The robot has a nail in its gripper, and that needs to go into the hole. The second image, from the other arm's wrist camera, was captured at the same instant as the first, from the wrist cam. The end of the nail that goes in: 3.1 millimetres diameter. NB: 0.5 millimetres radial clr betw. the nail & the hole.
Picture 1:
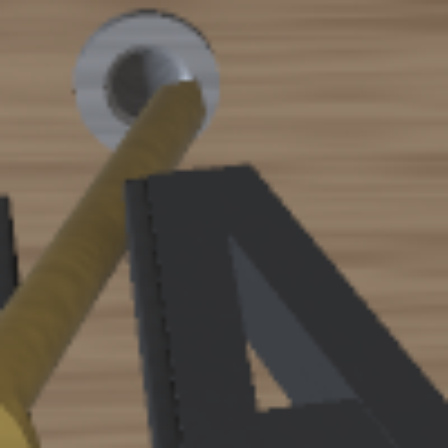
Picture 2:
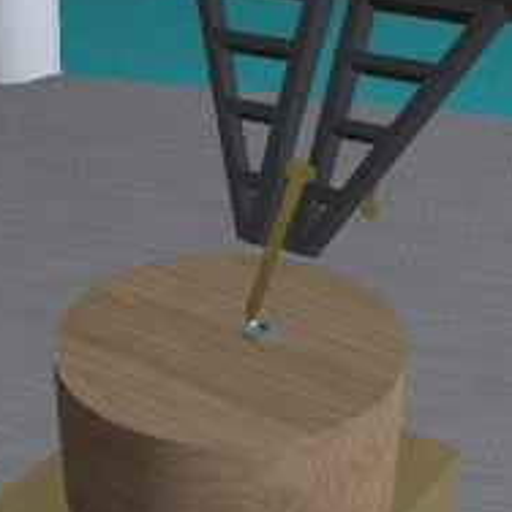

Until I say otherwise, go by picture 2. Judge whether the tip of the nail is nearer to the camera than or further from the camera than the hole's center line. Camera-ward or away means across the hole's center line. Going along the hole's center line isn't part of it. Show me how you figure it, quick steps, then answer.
Picture 2: tip at (247, 322), hole at (258, 326)
Picture 1: tip at (195, 83), hole at (147, 87)
Let g be the gap along the axis, d the offset away from picture 2's camera, and s the offset to the right in picture 2
s ≈ -2.4 mm
In picture 2 it looks 0.8 mm out along the axis: 0.84 g + 0.53 d = 0.8
In picture 1 it looks 0.2 mm out along the axis: 0.3 g + 0.88 d + 0.37 s = 0.2
Solving: g = 0.2 mm, d = 1.2 mm
So: Further

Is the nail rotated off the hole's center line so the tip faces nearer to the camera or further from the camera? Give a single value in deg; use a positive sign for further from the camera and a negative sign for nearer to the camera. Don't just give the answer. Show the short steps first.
If it were straight, the nail would be seen about 58° from end-on
It's seen about 51° from end-on
Its tail end leans 58 - 51 = 7° nearer to the camera, so its tip points further from the camera
So: 7

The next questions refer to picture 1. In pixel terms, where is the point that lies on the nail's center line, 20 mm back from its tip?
(108, 217)

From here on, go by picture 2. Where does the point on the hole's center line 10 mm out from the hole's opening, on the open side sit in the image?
(258, 289)

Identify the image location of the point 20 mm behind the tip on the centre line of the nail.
(270, 256)

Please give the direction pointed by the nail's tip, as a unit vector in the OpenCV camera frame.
[-0.26, 0.79, 0.56]

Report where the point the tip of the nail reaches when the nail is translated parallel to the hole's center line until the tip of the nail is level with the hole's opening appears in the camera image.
(247, 323)

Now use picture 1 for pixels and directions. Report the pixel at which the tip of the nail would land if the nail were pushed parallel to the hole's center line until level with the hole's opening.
(195, 82)
